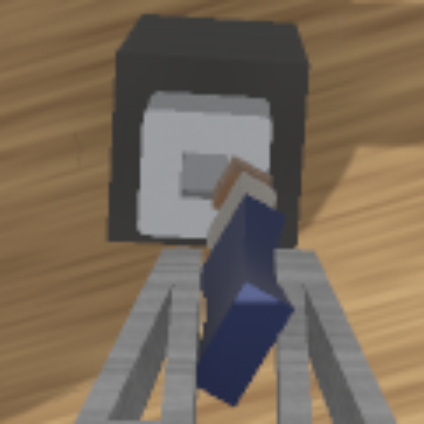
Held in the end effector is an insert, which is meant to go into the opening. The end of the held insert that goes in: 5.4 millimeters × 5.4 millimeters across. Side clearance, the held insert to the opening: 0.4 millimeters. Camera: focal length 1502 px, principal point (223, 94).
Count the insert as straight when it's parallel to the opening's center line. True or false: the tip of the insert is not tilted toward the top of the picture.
False

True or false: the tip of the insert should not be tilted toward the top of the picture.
True

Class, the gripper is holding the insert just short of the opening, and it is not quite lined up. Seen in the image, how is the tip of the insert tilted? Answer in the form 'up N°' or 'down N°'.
up 3°

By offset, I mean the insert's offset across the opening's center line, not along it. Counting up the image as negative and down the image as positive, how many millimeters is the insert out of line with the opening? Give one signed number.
-1 mm

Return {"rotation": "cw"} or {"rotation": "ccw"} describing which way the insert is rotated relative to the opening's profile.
{"rotation": "cw"}

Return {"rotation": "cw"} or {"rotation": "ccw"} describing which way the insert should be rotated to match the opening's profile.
{"rotation": "ccw"}

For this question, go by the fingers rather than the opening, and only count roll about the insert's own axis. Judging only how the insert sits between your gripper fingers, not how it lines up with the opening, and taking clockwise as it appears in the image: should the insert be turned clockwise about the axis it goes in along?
No

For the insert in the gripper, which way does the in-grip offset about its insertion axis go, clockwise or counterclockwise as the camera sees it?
clockwise

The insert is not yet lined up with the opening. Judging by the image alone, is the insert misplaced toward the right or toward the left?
Toward the right
